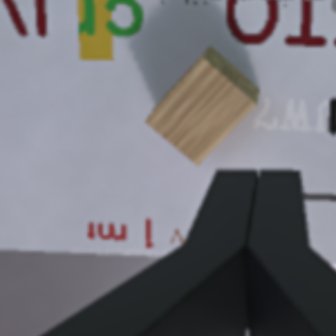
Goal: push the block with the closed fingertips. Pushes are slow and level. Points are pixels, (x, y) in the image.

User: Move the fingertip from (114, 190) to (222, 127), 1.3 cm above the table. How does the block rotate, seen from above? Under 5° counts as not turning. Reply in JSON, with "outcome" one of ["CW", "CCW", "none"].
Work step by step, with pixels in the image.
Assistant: In the image, it goes mostly right.
The center of mass is at (204, 105).
The push's line passes below the center of mass.
Pushing right, below the center of mass, turns it counterclockwise.
Answer: {"outcome": "CCW"}
